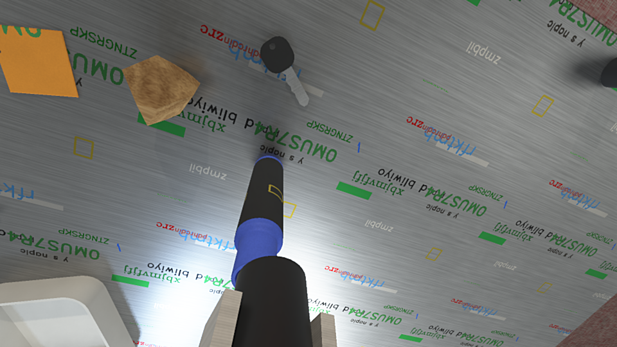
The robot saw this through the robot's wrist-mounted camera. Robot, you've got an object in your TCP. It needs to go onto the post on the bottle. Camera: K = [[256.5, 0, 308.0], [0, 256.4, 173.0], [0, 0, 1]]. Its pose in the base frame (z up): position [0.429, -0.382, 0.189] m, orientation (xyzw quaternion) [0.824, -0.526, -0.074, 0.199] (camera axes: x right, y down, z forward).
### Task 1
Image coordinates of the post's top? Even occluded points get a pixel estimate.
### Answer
(253, 279)

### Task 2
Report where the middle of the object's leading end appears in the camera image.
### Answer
(271, 281)

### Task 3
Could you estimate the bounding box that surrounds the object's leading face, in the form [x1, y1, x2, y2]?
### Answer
[236, 255, 306, 304]

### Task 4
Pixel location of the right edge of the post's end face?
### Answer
(276, 280)

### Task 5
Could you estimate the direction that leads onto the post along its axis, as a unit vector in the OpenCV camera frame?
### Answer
[-0.09, -0.40, 0.91]

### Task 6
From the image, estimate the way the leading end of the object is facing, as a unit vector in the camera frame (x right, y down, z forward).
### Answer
[-0.09, -0.44, 0.89]

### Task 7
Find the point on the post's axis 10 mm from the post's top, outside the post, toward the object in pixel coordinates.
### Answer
(250, 301)

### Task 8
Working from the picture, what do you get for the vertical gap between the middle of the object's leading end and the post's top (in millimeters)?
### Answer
14.1

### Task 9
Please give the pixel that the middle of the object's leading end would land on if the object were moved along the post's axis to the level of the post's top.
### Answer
(273, 251)

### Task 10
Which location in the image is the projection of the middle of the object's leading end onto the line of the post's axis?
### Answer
(249, 311)

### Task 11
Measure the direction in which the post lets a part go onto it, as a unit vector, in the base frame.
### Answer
[0.00, 0.00, -1.00]

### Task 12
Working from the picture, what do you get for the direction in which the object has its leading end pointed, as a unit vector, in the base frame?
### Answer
[0.03, 0.02, -1.00]

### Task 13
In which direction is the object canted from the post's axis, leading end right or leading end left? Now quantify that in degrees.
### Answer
0°

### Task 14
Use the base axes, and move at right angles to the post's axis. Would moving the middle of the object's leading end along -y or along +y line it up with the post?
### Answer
+y

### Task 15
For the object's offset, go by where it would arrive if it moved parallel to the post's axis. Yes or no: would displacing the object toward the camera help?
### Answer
No

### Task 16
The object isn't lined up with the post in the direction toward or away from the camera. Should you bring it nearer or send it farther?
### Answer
Farther

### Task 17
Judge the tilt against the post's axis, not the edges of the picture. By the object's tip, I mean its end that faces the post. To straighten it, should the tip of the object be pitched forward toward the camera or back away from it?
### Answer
The tip should be pitched back away from the camera.

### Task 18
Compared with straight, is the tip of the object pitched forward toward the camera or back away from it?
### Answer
The tip is pitched forward toward the camera.
